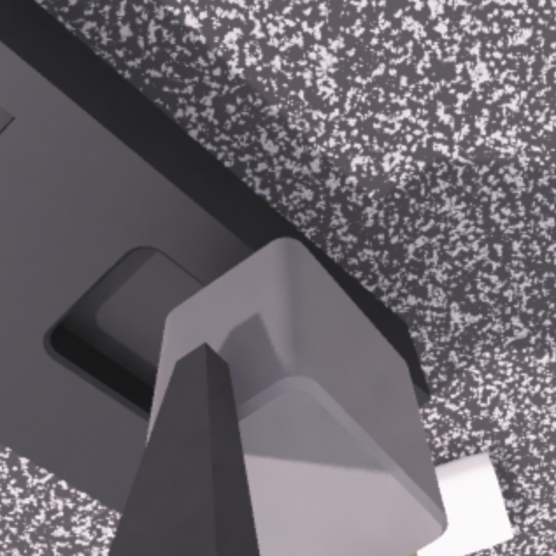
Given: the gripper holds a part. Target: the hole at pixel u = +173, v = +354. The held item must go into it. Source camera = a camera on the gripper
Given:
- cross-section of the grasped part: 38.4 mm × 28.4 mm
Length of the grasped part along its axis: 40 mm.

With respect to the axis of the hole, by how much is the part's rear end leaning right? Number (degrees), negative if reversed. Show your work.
Leading end at x=291, y=344
30 mm back along its center line: x=299, y=460
If it were straight, that would be at x=302, y=455
The difference has a component of 2.1 px left
At about 6.76 px/mm, that's 2.1 / 6.76 = 0.3 mm
Its rear end leans asin(0.3 / 30) = 1° that way, so its leading end points right
Answer: -1

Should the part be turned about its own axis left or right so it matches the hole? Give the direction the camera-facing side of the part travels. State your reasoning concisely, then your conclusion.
Across its leading end, its midline runs from x=234, y=382 to x=350, y=305
Matched to the hole, that would run from x=241, y=388 to x=343, y=299
So it's rolled about 8° right
Answer: left

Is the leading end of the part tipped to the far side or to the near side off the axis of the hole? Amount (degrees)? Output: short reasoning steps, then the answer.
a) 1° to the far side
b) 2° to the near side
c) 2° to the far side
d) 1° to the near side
If it were straight, the part would be seen about 33° from end-on
It's seen about 35° from end-on
Its rear end leans 35 - 33 = 2° to the far side, so its leading end points to the near side
Answer: b

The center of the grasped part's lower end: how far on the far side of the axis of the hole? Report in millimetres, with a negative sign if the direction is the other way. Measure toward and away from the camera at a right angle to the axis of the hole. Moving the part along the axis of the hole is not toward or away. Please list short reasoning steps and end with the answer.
Leading end at x=291, y=344, hole at x=173, y=354
Gap along the axis ≈ 10.7 mm
Pushed straight in, it lands at x=288, y=314
Its miss has a component of 40.7 px to the near side
Scale that way ≈ 4.47 px/mm
Offset = 40.7 / 4.47 = 9.1 mm
Answer: -9.1

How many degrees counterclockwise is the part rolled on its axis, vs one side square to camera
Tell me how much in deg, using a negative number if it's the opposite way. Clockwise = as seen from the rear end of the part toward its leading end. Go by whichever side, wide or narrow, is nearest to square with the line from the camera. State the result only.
34
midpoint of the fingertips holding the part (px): x=297, y=446
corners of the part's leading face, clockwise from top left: x=167, y=318, x=288, y=234, x=406, y=369, x=294, y=439
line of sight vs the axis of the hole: 34°
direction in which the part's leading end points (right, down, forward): [-0.14, -0.49, 0.86]
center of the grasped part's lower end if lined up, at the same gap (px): x=169, y=387
